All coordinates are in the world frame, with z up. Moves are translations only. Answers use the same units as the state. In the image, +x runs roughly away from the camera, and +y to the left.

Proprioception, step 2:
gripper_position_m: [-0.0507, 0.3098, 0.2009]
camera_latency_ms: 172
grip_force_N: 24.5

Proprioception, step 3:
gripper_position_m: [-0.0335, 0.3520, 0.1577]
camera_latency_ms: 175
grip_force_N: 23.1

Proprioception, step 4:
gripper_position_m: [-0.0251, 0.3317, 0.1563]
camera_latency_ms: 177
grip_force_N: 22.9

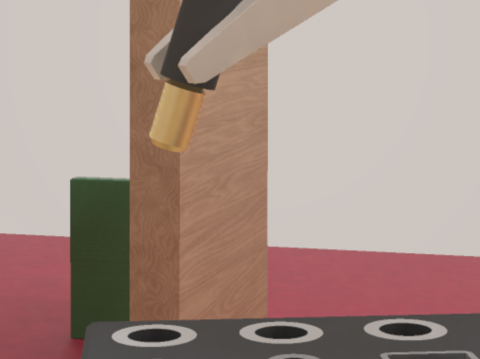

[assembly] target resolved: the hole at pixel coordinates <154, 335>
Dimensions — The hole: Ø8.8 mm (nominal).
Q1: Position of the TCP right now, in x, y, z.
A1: [-0.0251, 0.3317, 0.1563]
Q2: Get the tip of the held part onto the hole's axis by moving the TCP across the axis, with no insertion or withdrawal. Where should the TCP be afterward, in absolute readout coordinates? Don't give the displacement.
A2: [-0.0717, 0.3350, 0.1563]
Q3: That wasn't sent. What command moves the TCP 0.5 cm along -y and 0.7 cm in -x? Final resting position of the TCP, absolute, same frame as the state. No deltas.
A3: [-0.0321, 0.3267, 0.1563]
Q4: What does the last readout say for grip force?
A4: 22.9 N
